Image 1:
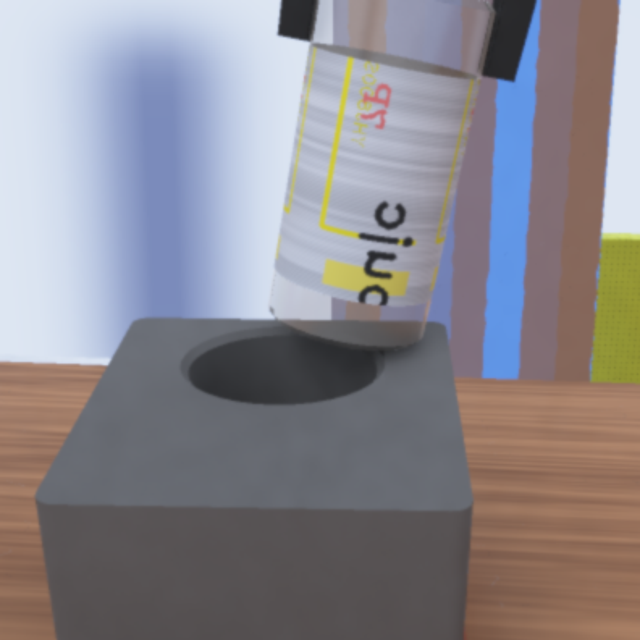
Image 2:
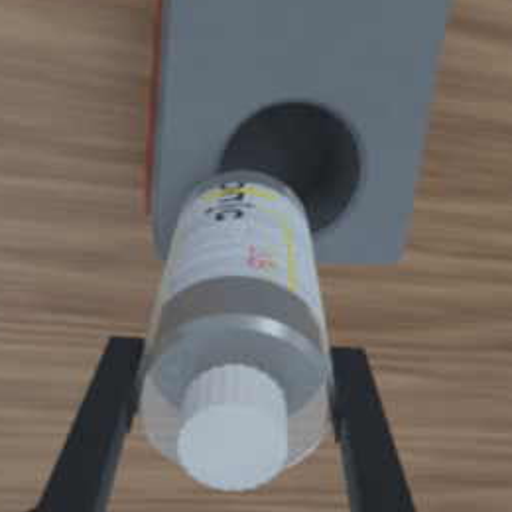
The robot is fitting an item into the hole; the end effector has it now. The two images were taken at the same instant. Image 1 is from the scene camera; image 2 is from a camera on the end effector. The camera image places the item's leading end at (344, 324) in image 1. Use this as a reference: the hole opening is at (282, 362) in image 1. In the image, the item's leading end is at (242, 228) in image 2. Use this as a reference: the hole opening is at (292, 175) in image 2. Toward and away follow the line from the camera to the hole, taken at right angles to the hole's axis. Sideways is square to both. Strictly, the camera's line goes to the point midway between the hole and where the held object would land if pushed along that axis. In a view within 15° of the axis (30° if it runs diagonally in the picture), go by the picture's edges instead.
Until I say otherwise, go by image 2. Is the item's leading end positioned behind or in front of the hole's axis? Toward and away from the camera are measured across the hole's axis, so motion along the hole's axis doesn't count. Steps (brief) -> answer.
Image 2: leading end at (242, 228), hole at (292, 175)
Image 1: leading end at (344, 324), hole at (282, 362)
Let g be the gap along the axis, d the offset away from image 2's camera, and s the offset to the right in image 2
s ≈ -24.0 mm
In image 2 it looks 4.8 mm out along the axis: 0.39 g + 0.91 d + 0.13 s = 4.8
In image 1 it looks 10.3 mm out along the axis: 0.93 g + 0.33 d - 0.18 s = 10.3
Solving: g = 3.9 mm, d = 7.0 mm
Answer: Behind

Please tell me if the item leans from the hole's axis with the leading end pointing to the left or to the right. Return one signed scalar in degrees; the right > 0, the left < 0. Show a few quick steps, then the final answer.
Leading end at (242, 228)
50 mm back along its center line: (239, 307)
If it were straight, that would be at (272, 299)
The difference has a component of 33.0 px to the left
At about 3.64 px/mm, that's 33.0 / 3.64 = 9.1 mm
Its tail end leans asin(9.1 / 50) = 10° that way, so its leading end points to the right
Answer: 10

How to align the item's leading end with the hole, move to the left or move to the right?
Right
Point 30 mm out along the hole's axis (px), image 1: (280, 254)
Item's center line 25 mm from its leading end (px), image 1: (361, 238)
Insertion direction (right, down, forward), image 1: [-0.01, 0.88, 0.48]
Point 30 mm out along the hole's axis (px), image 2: (314, 206)
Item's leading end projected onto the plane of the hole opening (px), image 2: (241, 224)
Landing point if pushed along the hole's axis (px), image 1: (344, 337)

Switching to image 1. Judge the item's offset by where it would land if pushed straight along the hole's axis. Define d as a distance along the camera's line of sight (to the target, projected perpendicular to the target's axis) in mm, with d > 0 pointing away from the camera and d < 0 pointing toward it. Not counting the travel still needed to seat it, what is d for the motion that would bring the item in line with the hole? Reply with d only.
-18.1

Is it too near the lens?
No
